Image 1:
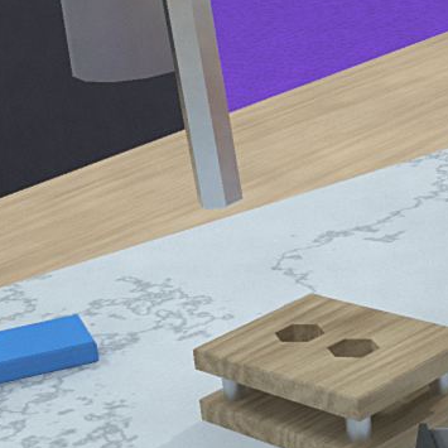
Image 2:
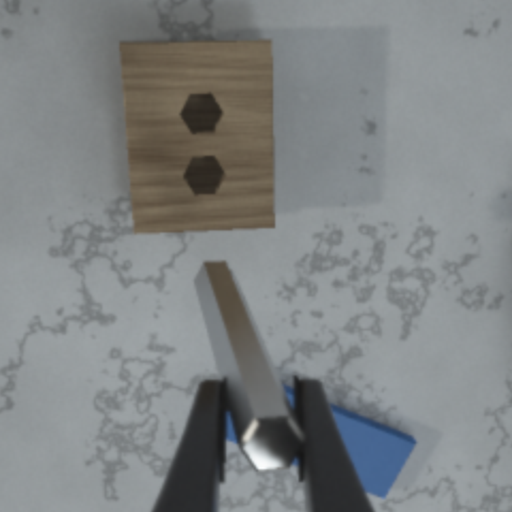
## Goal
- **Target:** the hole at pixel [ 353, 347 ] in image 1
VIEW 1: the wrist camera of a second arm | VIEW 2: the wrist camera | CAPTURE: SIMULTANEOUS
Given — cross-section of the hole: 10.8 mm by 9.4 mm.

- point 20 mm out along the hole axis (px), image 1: (345, 254)

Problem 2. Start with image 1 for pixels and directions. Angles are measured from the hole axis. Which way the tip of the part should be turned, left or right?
It should be turned to the left.

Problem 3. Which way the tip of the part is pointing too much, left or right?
It points too much to the right.

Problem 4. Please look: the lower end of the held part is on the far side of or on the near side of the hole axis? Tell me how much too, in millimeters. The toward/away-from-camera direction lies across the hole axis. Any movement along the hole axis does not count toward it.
far side, 24.8 mm

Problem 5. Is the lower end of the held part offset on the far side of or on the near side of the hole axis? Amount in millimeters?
far side, 24.8 mm
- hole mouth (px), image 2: (201, 113)
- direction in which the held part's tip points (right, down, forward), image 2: [-0.17, -0.39, 0.90]
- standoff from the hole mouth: 25.6 mm
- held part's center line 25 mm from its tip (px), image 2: (228, 316)
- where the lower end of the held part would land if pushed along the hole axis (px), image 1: (234, 315)
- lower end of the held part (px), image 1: (221, 203)
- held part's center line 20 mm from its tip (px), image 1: (205, 111)
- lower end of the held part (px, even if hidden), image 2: (214, 278)
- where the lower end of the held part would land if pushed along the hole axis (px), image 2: (207, 252)
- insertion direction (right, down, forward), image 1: [0.15, 0.90, 0.41]
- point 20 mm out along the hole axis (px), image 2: (207, 120)

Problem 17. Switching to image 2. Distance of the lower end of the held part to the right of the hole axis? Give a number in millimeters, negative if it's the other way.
0.4

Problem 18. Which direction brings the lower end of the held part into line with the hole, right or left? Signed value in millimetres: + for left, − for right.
0.4
